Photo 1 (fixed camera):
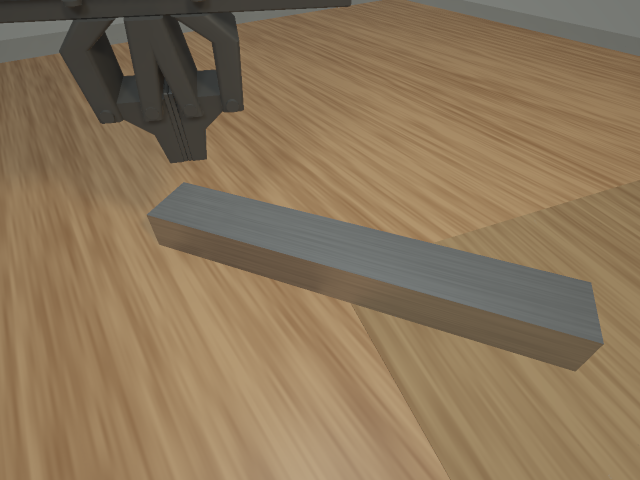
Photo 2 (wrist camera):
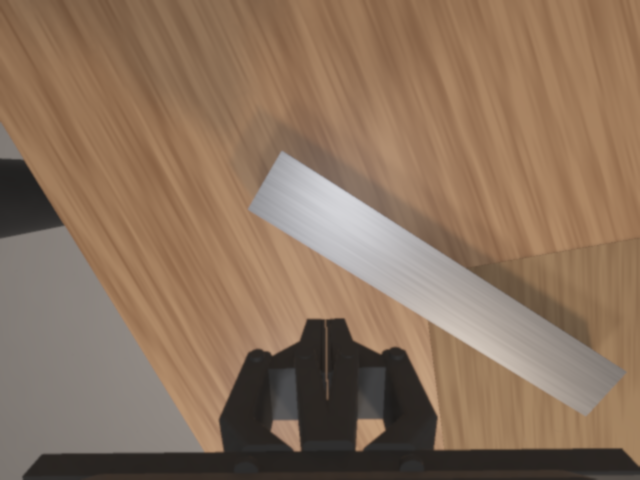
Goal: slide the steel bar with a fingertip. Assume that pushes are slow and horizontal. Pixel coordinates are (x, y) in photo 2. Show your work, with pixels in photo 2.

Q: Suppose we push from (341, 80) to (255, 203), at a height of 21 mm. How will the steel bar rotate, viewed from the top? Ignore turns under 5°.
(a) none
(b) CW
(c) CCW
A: Center of mass: (438, 287)
Looking along the push, its line passes 124 mm right of the center of mass.
Pushing on the right turns it counterclockwise.
Answer: c
